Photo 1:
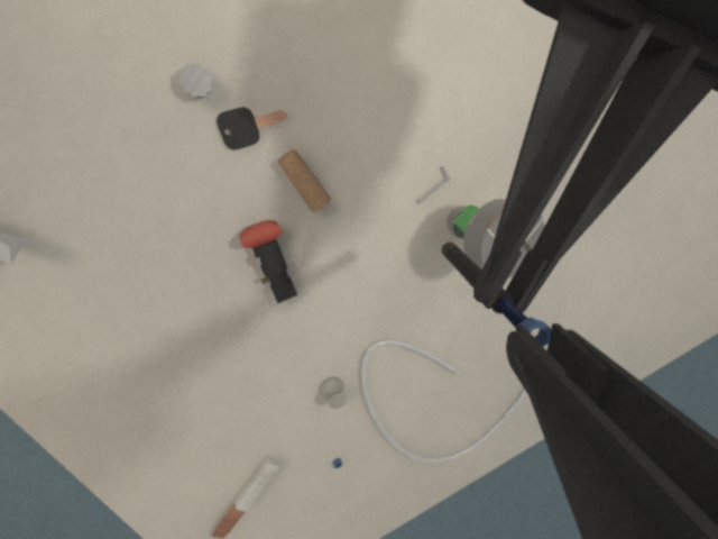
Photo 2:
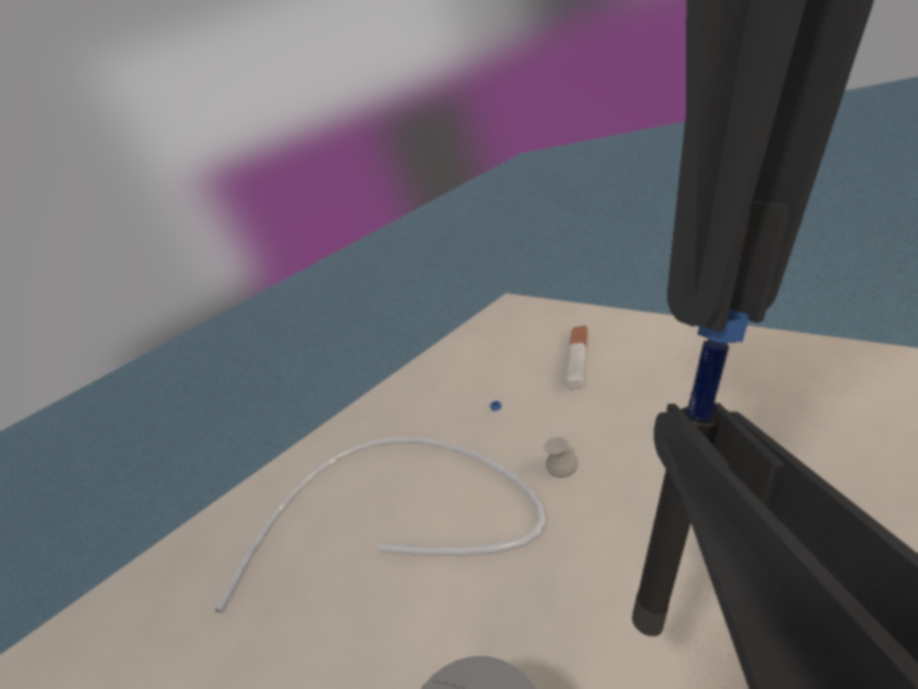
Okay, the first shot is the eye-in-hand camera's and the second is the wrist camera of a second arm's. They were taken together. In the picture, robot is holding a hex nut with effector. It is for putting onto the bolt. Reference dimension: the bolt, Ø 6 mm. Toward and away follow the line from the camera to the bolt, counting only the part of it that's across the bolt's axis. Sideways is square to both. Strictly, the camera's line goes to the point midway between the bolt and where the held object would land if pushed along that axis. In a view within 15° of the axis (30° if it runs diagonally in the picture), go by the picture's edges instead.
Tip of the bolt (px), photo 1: [526, 327]
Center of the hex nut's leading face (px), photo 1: [529, 330]
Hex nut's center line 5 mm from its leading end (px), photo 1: [536, 337]
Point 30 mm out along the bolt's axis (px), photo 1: [575, 377]
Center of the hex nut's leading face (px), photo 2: [719, 334]
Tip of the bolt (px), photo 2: [716, 343]
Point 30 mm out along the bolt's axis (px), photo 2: [747, 218]
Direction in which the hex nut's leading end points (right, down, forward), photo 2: [0.01, 0.90, 0.43]
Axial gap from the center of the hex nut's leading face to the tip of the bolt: 2.5 mm
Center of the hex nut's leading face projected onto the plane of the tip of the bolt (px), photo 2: [717, 344]
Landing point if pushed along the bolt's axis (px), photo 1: [526, 326]
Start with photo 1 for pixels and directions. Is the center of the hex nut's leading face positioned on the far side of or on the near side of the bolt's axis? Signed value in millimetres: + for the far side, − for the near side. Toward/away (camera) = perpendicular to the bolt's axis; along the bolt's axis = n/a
-0.2
